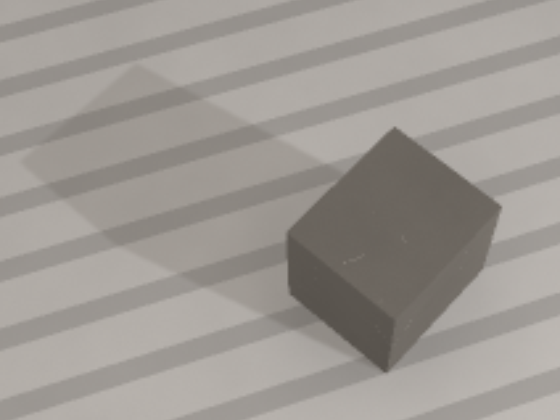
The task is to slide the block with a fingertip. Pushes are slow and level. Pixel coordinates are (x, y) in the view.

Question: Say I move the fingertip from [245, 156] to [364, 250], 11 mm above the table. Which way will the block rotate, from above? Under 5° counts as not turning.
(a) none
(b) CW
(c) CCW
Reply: a
